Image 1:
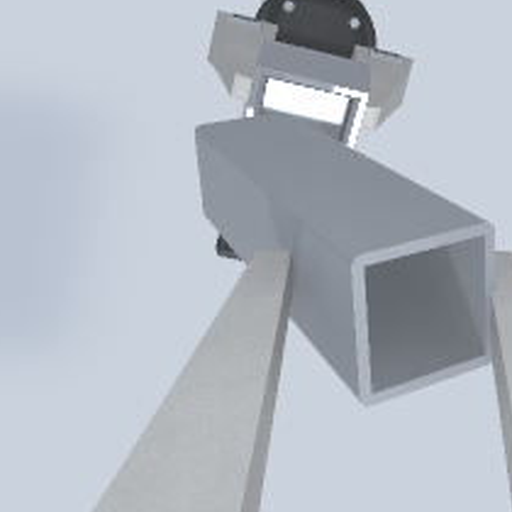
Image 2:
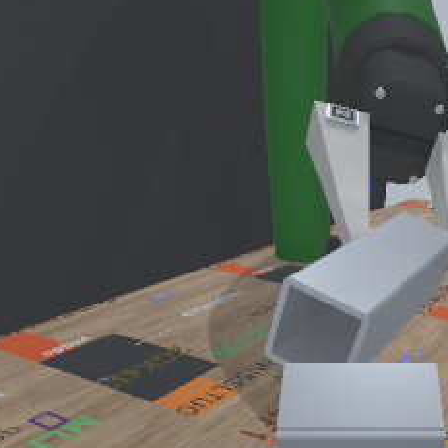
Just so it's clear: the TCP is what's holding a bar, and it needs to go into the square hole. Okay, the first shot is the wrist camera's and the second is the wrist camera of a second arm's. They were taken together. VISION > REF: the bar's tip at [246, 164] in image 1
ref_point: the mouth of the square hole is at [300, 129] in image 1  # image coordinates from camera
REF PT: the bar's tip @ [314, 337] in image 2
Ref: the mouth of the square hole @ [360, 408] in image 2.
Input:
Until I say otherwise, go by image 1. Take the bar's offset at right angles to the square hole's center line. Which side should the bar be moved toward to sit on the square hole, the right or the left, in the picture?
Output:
right
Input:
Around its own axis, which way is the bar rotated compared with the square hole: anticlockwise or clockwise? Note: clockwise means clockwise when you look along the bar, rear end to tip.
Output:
anticlockwise
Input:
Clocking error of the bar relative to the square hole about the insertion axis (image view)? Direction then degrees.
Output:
CCW 14 deg
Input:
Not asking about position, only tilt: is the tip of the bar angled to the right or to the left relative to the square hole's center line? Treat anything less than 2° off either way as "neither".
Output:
left
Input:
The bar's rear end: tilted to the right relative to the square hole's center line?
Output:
yes
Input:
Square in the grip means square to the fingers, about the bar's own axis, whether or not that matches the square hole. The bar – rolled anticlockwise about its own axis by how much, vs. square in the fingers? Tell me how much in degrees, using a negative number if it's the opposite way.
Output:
4
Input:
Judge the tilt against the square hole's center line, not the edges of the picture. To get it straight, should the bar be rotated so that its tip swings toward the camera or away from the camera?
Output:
Toward the camera
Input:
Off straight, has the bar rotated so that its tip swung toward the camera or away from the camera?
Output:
Away from the camera
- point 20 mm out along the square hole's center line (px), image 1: [294, 159]
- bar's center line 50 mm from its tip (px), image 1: [305, 212]
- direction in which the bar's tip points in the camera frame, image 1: [-0.46, -0.20, 0.86]
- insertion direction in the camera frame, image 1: [-0.01, -0.49, 0.87]
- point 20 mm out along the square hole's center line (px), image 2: [360, 356]
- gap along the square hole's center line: 27.4 mm
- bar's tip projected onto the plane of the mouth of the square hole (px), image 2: [309, 406]
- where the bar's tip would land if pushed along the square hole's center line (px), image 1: [259, 121]
